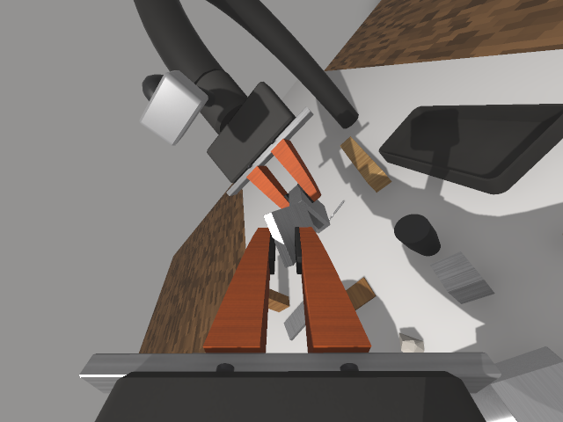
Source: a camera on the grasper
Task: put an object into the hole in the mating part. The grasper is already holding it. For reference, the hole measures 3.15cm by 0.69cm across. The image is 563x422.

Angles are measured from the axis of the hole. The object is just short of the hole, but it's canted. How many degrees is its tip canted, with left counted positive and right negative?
-12°
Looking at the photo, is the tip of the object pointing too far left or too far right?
It's pointing too far right.
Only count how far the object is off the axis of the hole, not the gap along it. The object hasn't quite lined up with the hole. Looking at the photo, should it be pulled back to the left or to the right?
It should be pulled back to the right.
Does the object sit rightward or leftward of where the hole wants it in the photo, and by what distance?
Leftward, 2.5 mm
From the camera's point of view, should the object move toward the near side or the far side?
Toward the far side.
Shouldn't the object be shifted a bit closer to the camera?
No
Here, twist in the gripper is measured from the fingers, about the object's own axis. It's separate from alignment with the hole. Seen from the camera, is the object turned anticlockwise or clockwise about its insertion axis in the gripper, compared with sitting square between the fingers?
Anticlockwise
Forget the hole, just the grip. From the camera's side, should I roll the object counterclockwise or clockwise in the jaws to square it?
clockwise
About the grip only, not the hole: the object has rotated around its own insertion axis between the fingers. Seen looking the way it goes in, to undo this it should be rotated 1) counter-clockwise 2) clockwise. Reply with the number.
2
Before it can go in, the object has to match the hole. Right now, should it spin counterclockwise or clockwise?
counterclockwise
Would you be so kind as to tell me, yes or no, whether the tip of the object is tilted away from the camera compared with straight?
Yes
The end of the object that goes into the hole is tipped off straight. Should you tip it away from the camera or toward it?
toward
